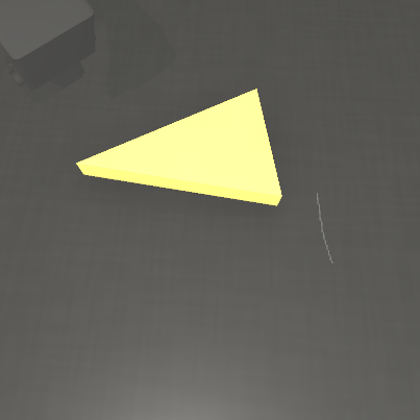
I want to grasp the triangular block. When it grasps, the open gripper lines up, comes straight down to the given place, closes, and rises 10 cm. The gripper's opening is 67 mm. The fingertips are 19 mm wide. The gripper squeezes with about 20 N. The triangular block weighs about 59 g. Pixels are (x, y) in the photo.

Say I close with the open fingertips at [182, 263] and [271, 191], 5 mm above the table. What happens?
A finger hits the triangular block on the way in.
